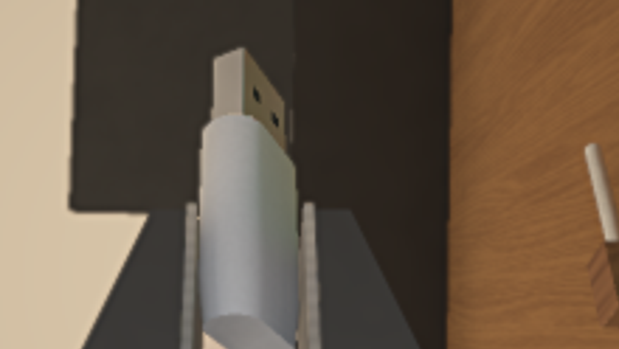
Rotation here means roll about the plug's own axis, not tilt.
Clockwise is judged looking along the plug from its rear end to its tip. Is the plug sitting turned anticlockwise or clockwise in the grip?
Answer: Anticlockwise
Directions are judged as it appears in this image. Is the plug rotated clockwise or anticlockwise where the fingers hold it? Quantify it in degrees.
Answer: Anticlockwise, 28 deg
